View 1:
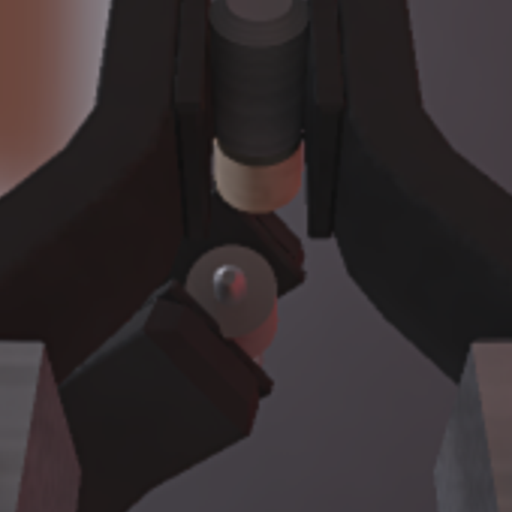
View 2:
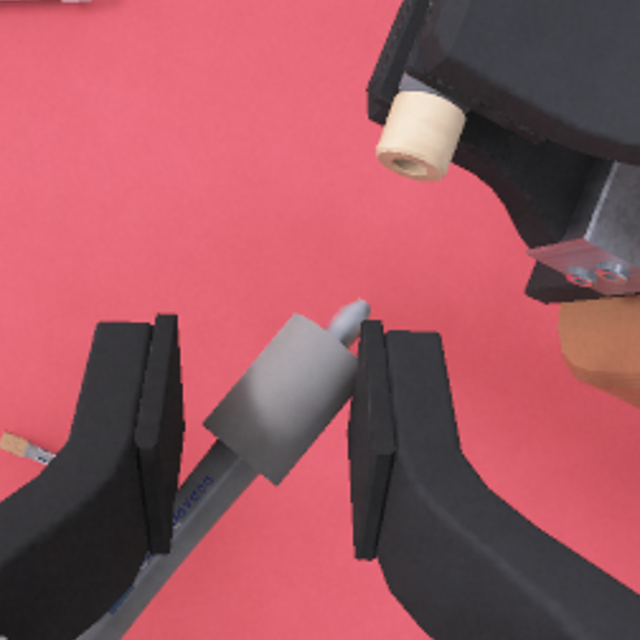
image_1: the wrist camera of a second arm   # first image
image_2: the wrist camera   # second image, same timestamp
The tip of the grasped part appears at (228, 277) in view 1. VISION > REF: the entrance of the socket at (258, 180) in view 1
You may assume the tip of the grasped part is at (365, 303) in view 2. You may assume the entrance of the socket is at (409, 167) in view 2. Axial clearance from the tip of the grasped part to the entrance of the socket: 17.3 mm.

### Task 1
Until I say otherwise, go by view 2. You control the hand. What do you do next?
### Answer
Swing the grasped part's rear end 20° to the right and 5° away from the viewer, pivoting on its tip. Move the grasped part 0.6 mm to the left and 3.3 mm away from the viewer. Then guide it straight in.
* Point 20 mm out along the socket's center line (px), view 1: (258, 293)
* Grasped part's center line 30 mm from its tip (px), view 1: (239, 332)
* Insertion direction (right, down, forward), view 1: [0.01, -0.74, -0.67]
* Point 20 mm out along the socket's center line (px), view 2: (350, 328)
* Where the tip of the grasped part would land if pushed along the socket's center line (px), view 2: (417, 159)
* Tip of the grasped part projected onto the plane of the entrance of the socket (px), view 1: (225, 178)
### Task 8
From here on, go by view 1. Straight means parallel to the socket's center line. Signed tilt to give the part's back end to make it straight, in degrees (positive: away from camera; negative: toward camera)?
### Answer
-20°
